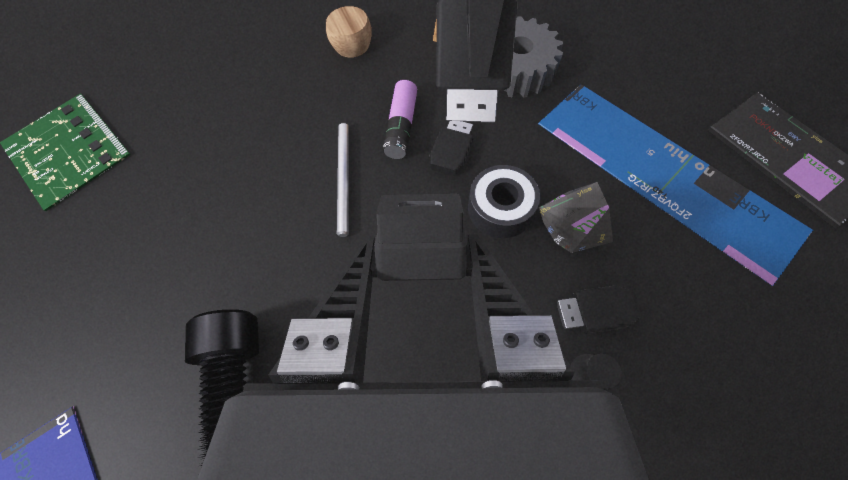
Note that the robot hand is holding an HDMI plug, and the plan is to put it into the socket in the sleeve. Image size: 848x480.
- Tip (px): [471, 120]
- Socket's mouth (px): [419, 203]
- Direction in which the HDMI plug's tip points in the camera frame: [0.01, 0.89, 0.45]

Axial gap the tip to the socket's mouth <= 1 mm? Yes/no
No
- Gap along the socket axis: 26.5 mm
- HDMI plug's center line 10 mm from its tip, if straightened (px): [472, 84]
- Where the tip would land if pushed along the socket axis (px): [468, 204]

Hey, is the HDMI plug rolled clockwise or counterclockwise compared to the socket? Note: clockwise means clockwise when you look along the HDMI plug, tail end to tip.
Clockwise

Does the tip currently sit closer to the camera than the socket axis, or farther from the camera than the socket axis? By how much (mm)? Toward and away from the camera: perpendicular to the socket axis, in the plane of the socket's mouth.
Closer, 0.8 mm
